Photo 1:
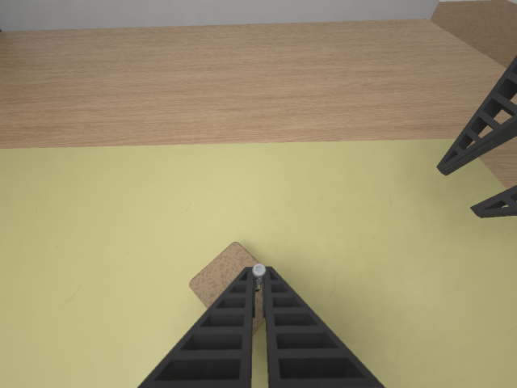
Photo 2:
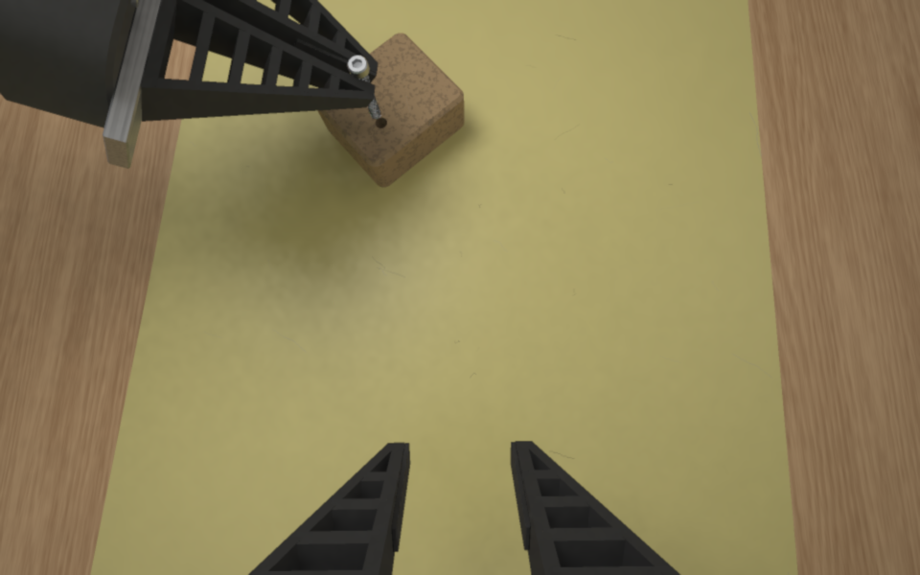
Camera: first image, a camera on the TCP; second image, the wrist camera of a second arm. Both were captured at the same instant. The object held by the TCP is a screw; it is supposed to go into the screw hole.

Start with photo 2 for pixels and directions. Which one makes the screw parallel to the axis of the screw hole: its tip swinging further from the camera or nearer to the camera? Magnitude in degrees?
1.5° nearer

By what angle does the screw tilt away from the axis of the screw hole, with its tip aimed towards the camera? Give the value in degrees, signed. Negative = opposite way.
-1.5
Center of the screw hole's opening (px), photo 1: (256, 287)
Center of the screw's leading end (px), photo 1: (257, 286)
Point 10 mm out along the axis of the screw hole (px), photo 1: (256, 283)
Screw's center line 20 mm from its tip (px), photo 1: (258, 277)
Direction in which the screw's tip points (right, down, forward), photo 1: [-0.03, 0.60, 0.80]
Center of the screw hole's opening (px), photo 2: (381, 122)
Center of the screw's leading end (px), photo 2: (375, 114)
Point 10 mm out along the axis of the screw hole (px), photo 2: (377, 110)
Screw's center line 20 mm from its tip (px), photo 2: (366, 88)
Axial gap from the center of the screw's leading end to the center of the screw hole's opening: 7.9 mm
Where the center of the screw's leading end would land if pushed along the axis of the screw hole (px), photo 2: (379, 124)
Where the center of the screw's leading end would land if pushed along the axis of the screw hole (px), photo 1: (257, 288)
